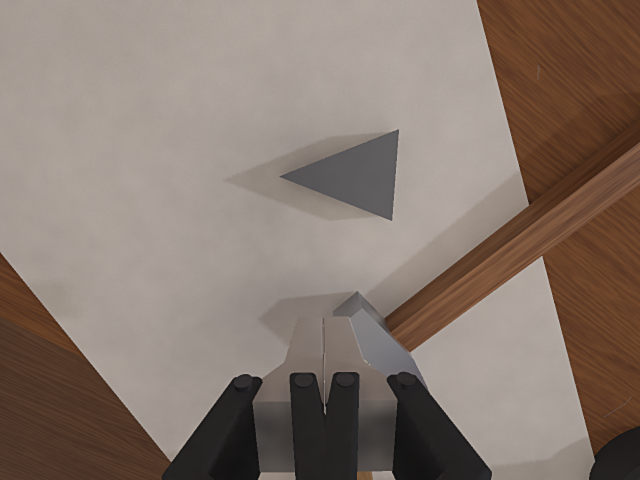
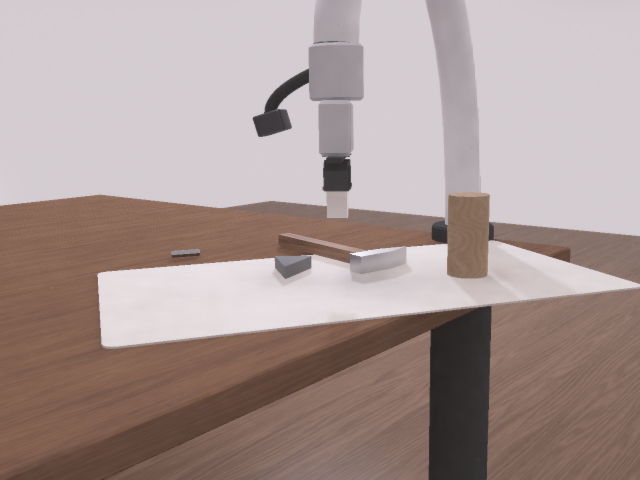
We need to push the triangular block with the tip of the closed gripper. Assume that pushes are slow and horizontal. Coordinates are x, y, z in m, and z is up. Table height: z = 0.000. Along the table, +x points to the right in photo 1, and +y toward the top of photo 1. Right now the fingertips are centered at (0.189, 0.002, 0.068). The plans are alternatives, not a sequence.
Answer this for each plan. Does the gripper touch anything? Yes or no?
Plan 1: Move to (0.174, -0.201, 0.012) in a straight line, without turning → Yes
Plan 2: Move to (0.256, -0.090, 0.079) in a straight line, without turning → No
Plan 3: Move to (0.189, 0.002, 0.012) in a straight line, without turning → No
